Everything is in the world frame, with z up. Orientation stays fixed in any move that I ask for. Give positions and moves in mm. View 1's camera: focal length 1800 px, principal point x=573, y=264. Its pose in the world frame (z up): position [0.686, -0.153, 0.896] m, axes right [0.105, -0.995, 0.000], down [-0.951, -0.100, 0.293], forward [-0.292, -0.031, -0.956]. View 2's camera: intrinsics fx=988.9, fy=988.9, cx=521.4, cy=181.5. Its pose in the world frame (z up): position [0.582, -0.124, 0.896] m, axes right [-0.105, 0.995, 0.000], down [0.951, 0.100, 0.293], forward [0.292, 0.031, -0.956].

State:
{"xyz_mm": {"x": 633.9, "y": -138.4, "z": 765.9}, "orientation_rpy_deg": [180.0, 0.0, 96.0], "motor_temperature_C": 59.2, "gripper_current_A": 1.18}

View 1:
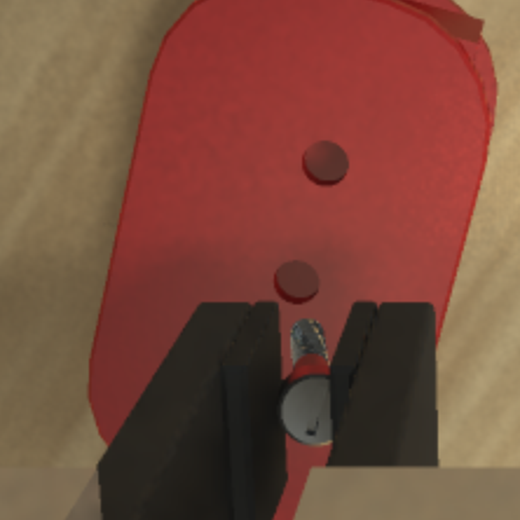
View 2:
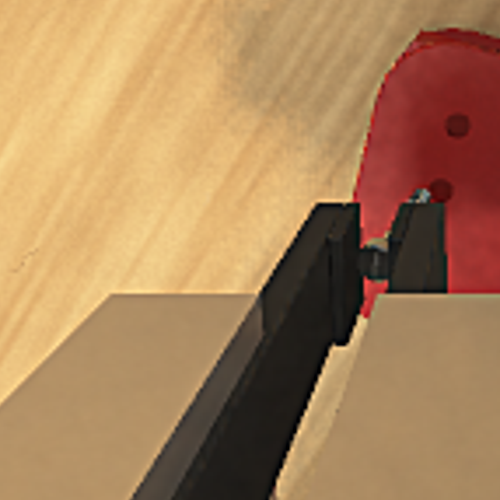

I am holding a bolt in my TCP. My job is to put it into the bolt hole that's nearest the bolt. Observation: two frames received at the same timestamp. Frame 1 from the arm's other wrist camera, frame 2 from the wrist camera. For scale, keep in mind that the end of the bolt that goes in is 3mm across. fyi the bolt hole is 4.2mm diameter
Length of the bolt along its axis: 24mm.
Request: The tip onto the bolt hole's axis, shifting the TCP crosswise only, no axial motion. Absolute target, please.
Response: {"x": 635.6, "y": -136.1, "z": 765.9}
